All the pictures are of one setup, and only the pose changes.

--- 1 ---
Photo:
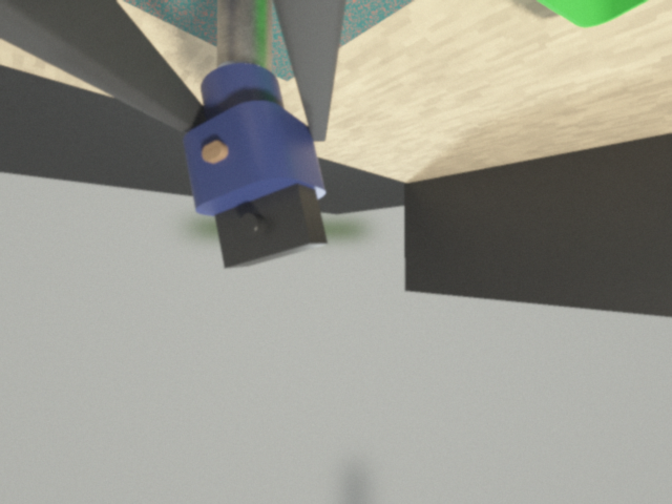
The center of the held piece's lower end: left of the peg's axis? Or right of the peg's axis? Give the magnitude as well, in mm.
1.5 mm left
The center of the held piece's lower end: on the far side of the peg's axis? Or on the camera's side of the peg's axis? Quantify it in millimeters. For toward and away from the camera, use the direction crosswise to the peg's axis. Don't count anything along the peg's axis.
5.5 mm to the camera's side
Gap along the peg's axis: 9.5 mm

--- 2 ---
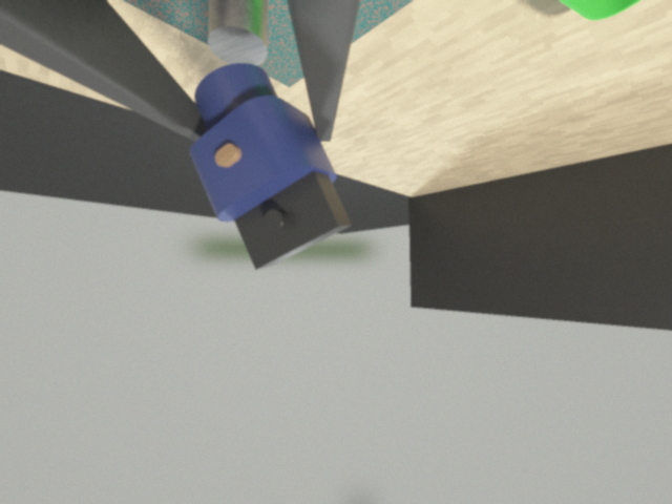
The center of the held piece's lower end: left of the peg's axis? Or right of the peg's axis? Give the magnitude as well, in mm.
1.4 mm left
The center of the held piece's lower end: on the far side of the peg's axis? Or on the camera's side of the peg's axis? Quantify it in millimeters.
5.3 mm to the far side
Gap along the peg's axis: 17.3 mm

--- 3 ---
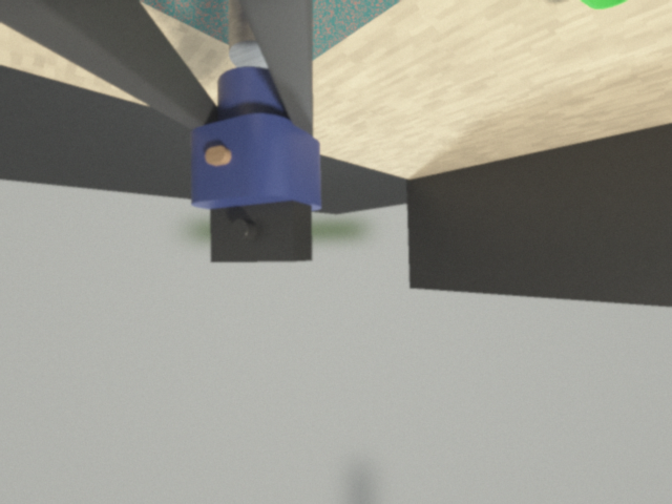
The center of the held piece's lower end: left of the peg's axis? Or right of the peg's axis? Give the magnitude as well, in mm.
0.0 mm
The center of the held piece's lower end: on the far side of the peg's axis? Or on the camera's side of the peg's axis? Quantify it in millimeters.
0.1 mm to the camera's side
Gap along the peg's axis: 13.6 mm

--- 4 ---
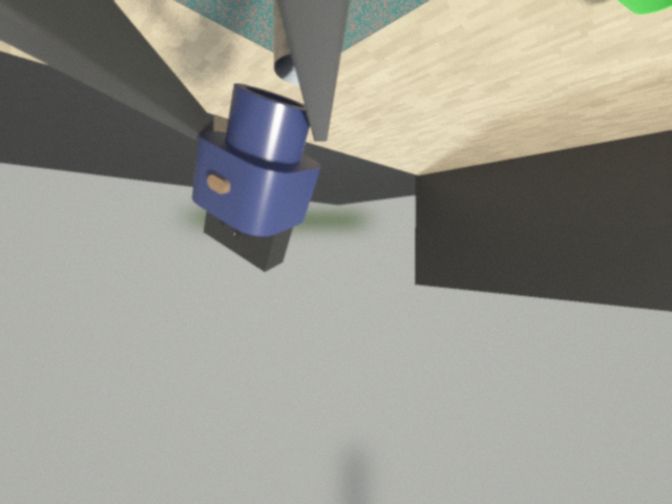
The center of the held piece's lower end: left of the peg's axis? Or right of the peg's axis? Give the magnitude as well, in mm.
11.6 mm left
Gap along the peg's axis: 11.4 mm

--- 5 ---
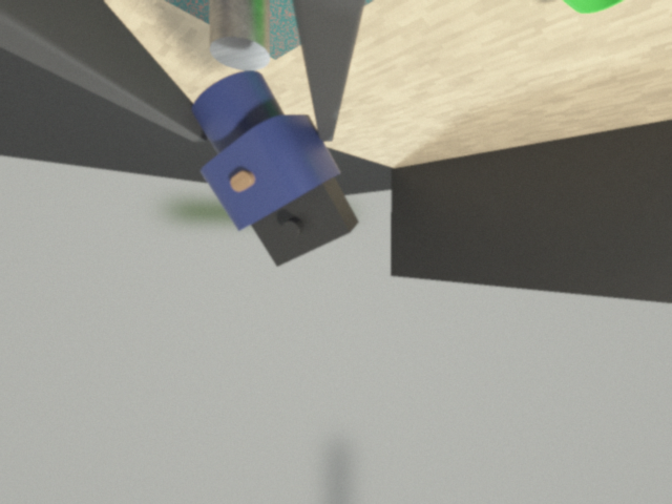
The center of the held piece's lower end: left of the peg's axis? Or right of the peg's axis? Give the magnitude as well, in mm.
5.1 mm left
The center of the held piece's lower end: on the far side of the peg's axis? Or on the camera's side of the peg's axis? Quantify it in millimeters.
2.7 mm to the far side
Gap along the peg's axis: 16.5 mm

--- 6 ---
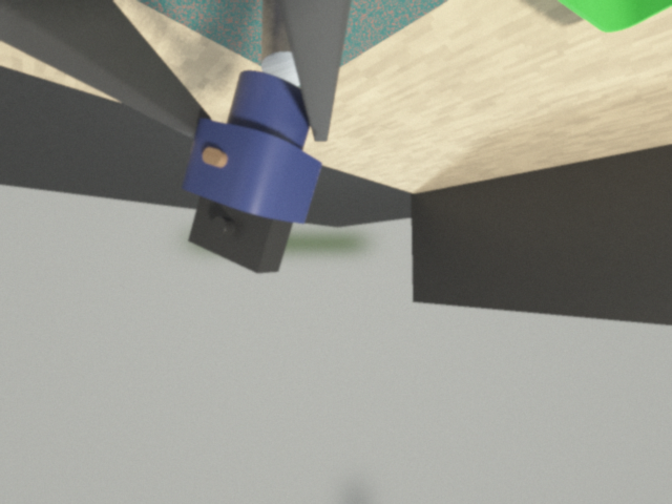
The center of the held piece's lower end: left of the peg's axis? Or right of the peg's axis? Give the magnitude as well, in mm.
4.1 mm left
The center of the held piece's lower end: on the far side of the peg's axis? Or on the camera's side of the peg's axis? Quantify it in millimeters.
5.9 mm to the camera's side
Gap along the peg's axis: 13.9 mm

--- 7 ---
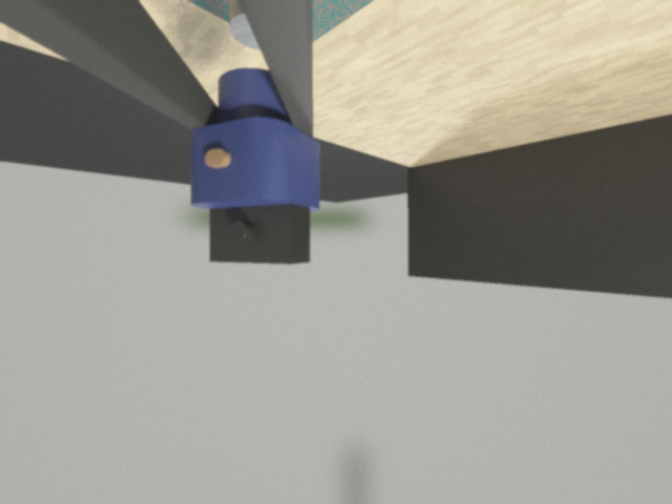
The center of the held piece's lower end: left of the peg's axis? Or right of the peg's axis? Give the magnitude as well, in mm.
0.0 mm
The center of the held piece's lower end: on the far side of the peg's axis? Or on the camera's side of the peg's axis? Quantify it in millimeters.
0.0 mm
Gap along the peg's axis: 24.8 mm

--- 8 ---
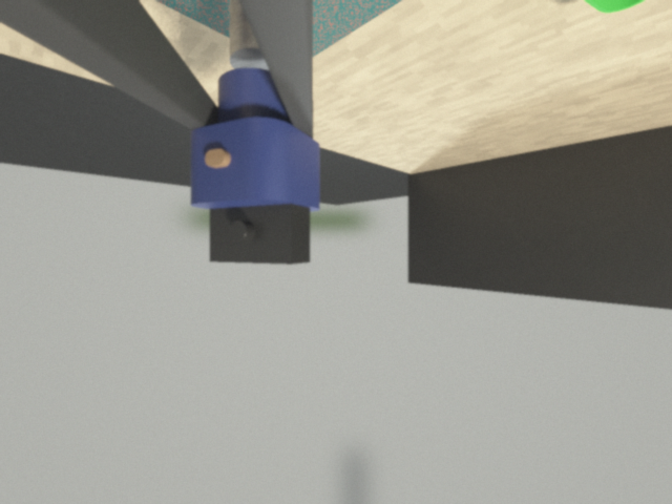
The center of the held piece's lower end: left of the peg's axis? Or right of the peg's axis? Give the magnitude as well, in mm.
0.0 mm
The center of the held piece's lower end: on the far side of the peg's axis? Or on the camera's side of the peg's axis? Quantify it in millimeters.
0.0 mm
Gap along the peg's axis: 10.5 mm
